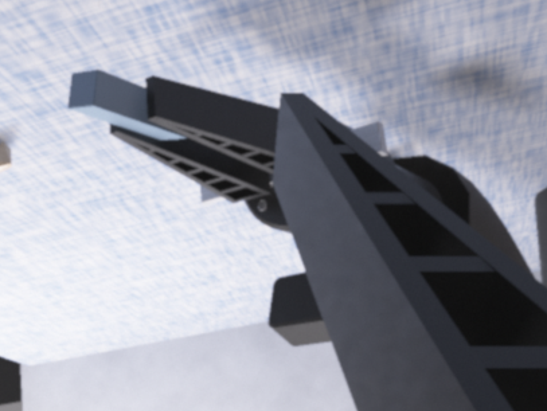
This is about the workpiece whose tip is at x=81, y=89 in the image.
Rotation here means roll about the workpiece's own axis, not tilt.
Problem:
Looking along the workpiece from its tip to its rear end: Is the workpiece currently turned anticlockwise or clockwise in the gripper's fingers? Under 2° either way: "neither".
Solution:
Clockwise
